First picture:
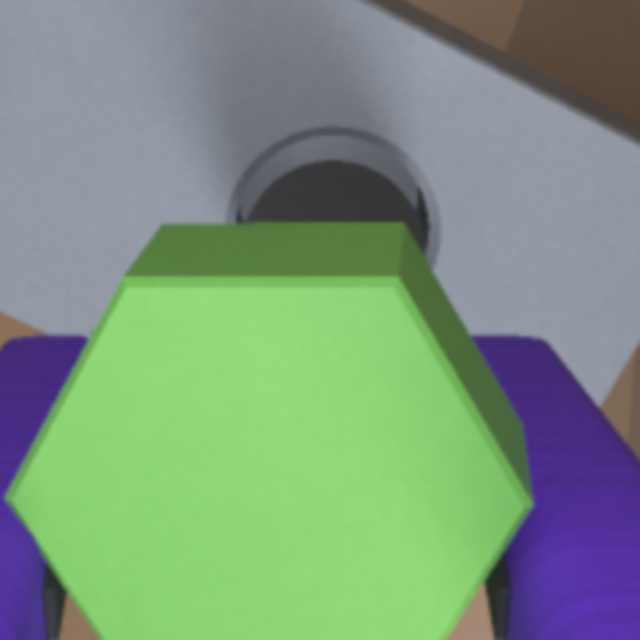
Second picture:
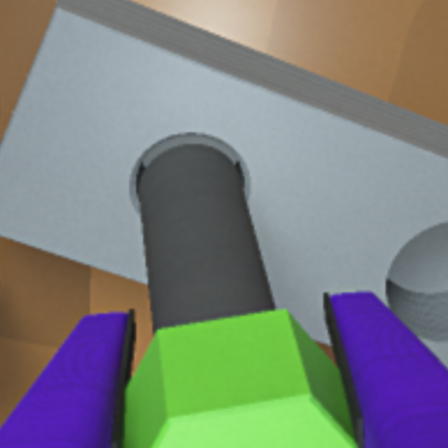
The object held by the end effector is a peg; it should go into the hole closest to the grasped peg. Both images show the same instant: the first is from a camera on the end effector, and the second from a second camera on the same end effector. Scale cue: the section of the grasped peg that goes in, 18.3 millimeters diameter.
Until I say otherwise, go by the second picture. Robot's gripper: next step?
Swing the peg's back end 5 degrees to the left and 3 degrees nearer to the camera, pivoting on its leading end. Shift the peg 1 mm further from the camera. Then guide it straight in.

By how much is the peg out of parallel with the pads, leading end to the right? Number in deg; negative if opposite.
-5
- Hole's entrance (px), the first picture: [332, 234]
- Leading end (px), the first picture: [333, 251]
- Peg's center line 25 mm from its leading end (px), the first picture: [315, 314]
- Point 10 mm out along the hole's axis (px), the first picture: [335, 261]
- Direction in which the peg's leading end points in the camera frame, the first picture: [0.09, -0.31, 0.95]
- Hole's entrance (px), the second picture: [190, 187]
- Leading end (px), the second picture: [189, 188]
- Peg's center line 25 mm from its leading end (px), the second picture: [205, 272]
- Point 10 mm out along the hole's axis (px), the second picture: [190, 216]
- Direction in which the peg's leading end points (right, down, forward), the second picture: [-0.18, -0.40, 0.90]
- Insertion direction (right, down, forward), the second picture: [-0.09, -0.36, 0.93]
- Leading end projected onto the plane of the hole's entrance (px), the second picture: [189, 182]
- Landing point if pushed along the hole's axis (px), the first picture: [332, 244]
